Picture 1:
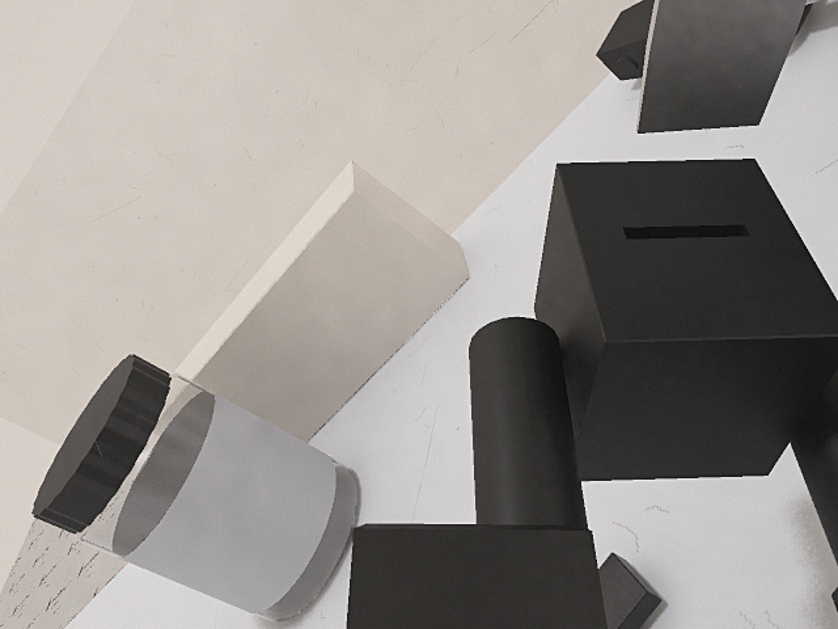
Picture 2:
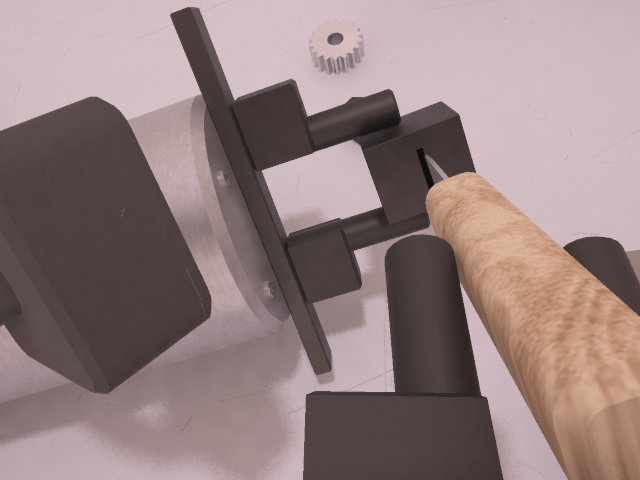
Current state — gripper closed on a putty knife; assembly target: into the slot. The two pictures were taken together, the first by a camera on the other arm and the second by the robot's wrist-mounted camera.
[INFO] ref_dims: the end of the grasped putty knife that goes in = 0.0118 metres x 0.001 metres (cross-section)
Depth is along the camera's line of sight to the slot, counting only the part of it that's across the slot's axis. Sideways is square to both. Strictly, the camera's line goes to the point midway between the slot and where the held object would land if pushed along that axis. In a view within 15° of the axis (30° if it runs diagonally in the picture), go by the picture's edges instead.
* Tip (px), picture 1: (697, 128)
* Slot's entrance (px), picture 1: (686, 231)
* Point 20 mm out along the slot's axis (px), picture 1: (748, 46)
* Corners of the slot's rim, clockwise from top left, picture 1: (622, 227), (744, 224), (750, 236), (626, 239)
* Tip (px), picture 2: (432, 174)
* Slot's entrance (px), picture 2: (426, 170)
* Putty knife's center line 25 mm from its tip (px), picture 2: (453, 201)
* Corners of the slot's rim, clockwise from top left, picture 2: (415, 150), (422, 147), (436, 189), (429, 192)
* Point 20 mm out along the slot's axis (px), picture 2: (440, 191)
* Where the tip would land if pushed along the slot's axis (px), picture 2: (424, 162)
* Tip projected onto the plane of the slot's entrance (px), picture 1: (665, 231)
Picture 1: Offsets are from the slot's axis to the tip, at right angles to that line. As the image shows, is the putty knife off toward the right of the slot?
No
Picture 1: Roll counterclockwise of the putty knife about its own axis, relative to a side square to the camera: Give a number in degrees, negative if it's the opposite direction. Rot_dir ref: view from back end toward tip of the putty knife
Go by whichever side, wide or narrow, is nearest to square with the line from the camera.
25
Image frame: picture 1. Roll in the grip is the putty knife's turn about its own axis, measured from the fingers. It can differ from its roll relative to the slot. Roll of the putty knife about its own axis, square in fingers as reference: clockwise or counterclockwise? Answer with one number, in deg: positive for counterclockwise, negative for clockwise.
23
